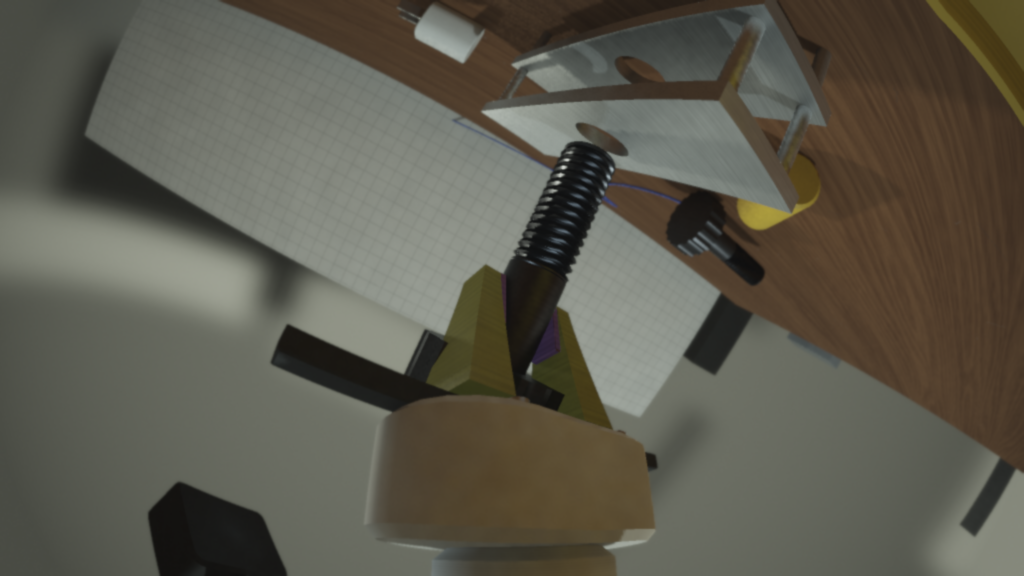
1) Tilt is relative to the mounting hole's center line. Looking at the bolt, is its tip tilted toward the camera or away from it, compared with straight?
away

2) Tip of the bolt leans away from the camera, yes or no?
Yes

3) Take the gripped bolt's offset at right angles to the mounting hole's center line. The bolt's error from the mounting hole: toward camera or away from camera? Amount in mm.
Away from camera, 6.0 mm.

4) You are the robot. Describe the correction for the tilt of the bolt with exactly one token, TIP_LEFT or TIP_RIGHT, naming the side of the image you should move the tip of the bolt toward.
TIP_RIGHT

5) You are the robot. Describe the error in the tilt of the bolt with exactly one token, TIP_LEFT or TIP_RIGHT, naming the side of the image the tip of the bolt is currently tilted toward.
TIP_LEFT
